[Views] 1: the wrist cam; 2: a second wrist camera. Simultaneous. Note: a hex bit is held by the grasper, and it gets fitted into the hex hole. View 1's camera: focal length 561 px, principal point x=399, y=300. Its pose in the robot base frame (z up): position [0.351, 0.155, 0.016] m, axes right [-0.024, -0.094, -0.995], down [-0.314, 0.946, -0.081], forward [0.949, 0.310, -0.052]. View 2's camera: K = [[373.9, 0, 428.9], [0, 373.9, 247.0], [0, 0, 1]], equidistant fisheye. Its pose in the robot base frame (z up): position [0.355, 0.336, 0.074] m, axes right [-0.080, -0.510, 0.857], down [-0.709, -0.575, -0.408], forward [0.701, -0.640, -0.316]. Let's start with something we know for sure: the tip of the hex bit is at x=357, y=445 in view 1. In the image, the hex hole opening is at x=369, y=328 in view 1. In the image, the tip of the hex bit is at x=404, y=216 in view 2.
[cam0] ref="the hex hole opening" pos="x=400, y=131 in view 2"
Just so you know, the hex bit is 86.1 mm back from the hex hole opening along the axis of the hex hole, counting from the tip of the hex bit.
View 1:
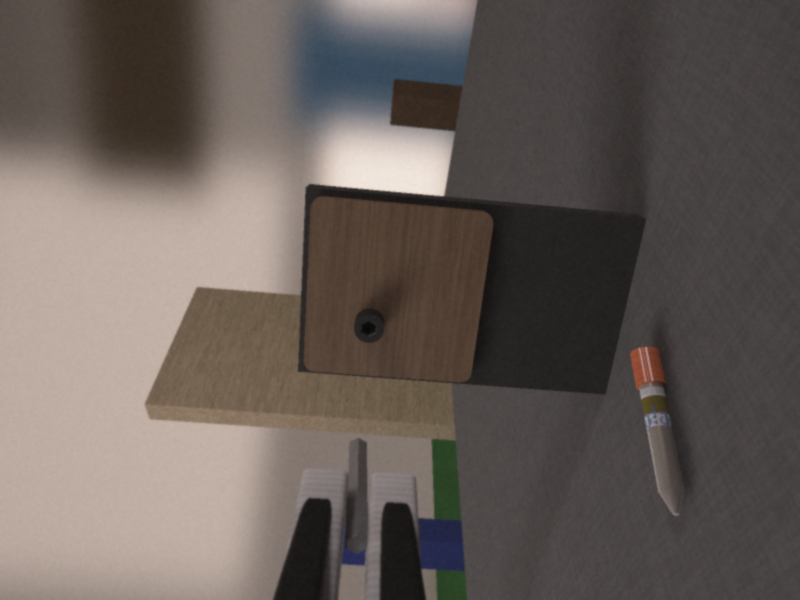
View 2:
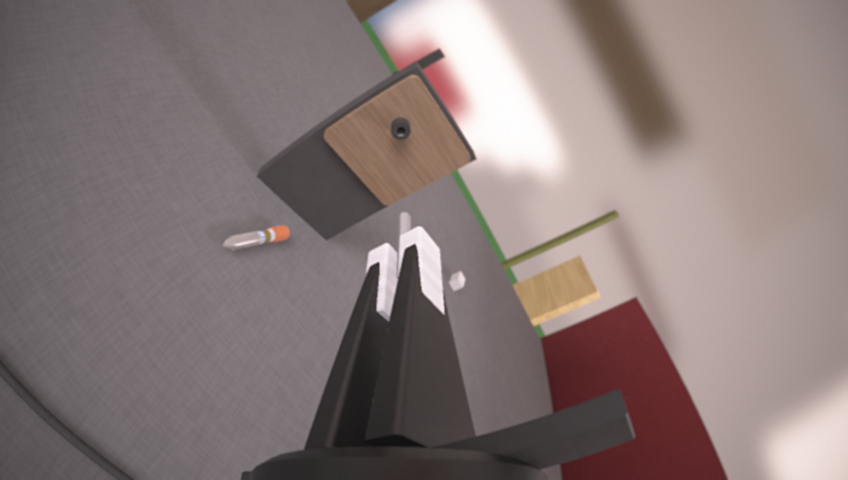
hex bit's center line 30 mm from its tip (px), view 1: x=356, y=522
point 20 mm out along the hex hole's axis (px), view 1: x=367, y=347
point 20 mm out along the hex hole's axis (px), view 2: x=401, y=146
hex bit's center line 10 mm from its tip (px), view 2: x=403, y=231
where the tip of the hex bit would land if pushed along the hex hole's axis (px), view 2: x=400, y=129
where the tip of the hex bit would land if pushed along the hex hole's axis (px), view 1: x=367, y=331
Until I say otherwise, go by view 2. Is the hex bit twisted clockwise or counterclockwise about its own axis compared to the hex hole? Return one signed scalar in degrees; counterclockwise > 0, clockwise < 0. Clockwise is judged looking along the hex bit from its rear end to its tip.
1
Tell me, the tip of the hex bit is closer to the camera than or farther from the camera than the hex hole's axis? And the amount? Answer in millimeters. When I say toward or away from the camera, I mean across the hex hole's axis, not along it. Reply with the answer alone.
closer, 1 mm
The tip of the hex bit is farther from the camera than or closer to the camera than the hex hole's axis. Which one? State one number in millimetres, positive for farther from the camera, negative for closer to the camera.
-1
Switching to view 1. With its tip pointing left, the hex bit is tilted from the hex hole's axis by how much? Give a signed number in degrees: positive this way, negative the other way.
2
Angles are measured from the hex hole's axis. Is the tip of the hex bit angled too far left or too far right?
Too far left
